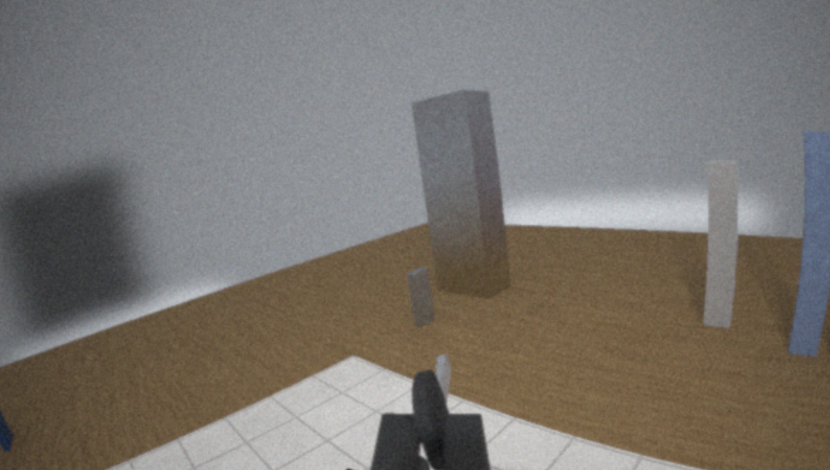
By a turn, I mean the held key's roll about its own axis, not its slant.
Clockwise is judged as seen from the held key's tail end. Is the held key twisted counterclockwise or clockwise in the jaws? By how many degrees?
16° counterclockwise
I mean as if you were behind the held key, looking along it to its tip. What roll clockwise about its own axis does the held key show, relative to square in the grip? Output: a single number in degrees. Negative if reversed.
-16
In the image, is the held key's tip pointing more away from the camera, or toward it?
Away
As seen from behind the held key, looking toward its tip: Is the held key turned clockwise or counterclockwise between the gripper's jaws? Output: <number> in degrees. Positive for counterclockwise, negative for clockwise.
16
